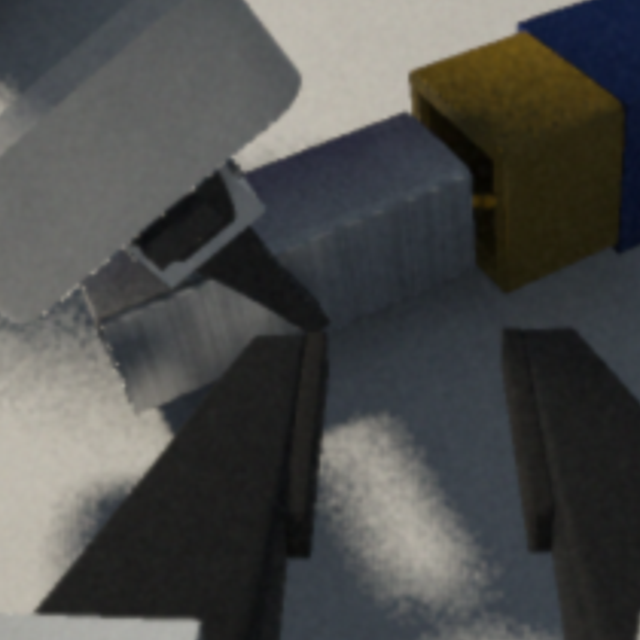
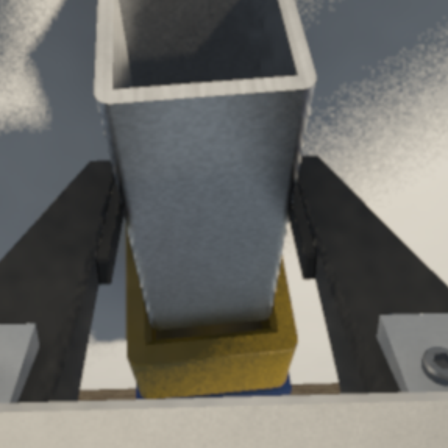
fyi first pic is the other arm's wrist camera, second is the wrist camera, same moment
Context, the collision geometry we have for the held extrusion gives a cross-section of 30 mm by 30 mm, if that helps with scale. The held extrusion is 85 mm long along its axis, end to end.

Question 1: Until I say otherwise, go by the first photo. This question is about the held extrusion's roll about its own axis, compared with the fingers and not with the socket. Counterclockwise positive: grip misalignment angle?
+4.0°
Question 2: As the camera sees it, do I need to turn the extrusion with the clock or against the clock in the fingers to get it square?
with
